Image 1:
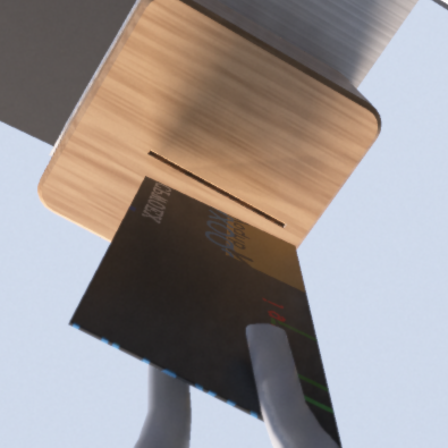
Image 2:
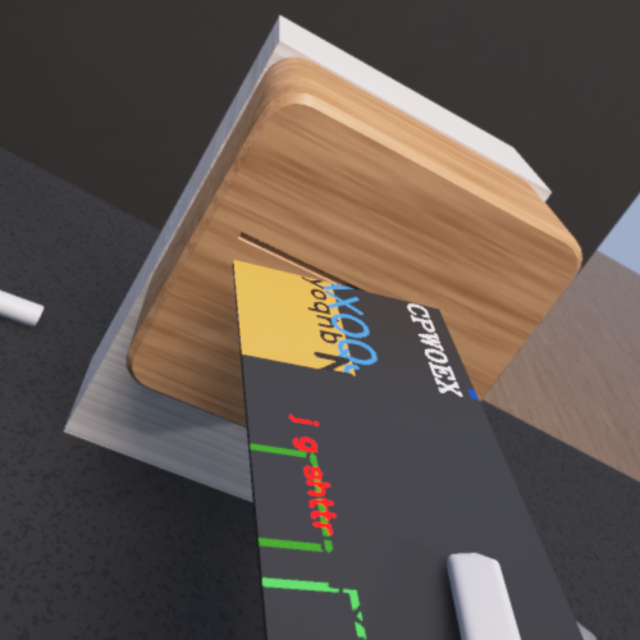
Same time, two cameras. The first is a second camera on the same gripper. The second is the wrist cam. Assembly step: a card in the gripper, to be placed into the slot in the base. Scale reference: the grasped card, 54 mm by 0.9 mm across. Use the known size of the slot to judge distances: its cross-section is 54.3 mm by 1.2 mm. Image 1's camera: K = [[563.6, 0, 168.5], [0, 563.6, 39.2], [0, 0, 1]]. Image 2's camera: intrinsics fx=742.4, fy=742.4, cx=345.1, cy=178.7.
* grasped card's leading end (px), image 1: (219, 211)
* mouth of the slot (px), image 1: (218, 189)
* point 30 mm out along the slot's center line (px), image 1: (224, 239)
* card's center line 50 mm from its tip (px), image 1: (212, 288)
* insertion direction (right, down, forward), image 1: [0.02, -0.23, 0.97]
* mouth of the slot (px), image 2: (338, 281)
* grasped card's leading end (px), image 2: (341, 286)
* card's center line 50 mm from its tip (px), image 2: (389, 461)
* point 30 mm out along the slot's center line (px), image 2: (348, 352)
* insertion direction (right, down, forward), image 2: [-0.08, -0.37, 0.92]
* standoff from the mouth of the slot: 8.3 mm
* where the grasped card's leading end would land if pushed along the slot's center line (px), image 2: (338, 269)
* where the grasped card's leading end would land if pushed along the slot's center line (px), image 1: (217, 198)
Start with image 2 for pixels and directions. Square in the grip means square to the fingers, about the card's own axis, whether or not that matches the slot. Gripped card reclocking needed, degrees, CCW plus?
+25°
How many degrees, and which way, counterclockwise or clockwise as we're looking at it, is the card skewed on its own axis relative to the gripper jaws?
25 degrees clockwise
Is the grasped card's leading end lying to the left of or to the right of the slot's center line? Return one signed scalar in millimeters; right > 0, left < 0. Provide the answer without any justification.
+0.6
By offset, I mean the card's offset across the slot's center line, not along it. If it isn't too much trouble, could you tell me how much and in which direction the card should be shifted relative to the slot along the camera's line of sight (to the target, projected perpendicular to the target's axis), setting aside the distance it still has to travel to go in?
3.4 mm away from the camera
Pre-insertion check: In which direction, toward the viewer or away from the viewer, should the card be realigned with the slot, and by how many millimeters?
Away from the viewer, 3.4 mm
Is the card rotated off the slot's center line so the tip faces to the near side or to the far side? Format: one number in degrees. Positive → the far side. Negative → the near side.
-10
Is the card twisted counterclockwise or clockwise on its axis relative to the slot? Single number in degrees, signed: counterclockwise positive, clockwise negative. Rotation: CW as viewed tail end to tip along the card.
+7
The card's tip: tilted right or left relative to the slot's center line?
left
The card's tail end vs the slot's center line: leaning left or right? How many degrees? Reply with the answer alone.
right, 5°
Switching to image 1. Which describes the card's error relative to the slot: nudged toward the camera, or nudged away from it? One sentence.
It's nudged away from the camera.
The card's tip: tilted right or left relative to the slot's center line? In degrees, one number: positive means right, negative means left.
+5
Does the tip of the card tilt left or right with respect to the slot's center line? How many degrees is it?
right, 5°
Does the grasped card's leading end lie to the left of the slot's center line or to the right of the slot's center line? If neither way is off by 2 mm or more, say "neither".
neither
